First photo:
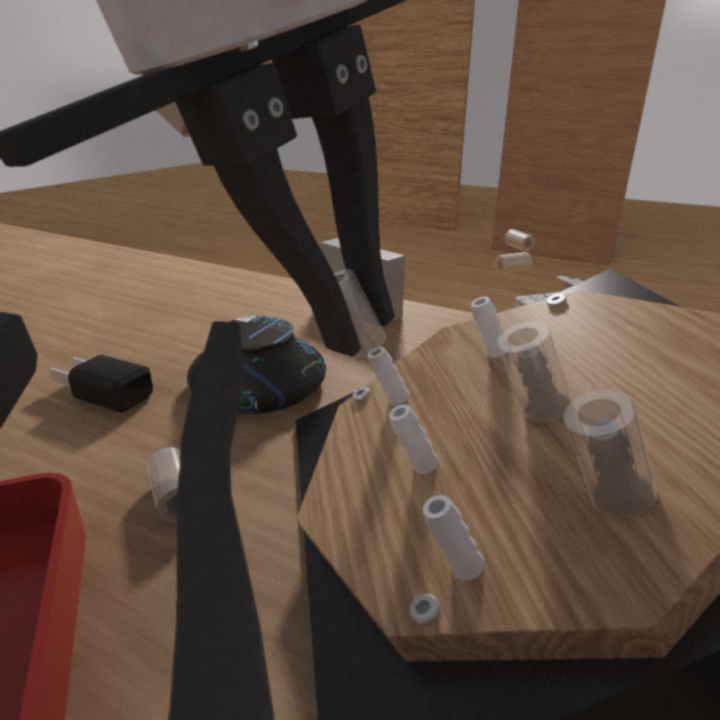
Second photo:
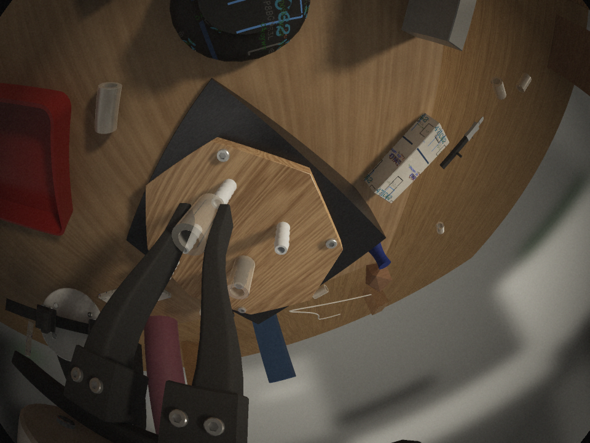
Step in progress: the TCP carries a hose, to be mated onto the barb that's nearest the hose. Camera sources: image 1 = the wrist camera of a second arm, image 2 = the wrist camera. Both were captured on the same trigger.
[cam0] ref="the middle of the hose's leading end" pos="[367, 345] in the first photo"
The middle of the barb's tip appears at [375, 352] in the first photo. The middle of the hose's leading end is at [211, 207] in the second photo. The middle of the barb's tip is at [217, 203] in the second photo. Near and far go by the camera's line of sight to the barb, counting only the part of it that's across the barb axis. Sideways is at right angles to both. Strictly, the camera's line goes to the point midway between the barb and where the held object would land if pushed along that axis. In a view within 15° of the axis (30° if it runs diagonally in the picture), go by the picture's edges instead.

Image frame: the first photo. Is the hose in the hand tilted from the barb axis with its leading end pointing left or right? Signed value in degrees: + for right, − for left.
1

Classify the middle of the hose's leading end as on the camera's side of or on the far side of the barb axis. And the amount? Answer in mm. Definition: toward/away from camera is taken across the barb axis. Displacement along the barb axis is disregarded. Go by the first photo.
Camera's side, 1.1 mm

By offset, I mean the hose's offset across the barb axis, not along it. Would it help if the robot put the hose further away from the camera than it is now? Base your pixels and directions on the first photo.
Yes

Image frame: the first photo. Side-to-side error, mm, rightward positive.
-1.4 mm

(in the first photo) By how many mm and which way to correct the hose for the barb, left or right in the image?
1.4 mm right

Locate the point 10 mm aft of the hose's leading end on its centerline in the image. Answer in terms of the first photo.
[354, 321]

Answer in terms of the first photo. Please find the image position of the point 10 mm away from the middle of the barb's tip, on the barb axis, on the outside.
[363, 328]

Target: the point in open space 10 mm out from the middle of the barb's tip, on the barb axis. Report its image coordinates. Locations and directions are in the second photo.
[210, 214]

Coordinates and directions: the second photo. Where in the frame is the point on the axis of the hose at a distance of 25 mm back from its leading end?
[189, 239]

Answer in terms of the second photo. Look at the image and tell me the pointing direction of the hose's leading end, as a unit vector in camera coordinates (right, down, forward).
[0.00, -0.50, 0.87]

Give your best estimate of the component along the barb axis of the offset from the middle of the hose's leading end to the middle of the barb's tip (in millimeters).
4.2 mm

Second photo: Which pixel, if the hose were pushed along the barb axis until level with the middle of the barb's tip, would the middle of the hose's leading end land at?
[214, 203]

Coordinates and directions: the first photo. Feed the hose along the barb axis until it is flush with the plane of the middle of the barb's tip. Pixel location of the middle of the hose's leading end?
[372, 355]

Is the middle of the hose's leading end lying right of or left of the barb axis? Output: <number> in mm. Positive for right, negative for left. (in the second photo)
-1.4

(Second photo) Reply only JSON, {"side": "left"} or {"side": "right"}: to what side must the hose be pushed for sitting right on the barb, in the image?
{"side": "right"}
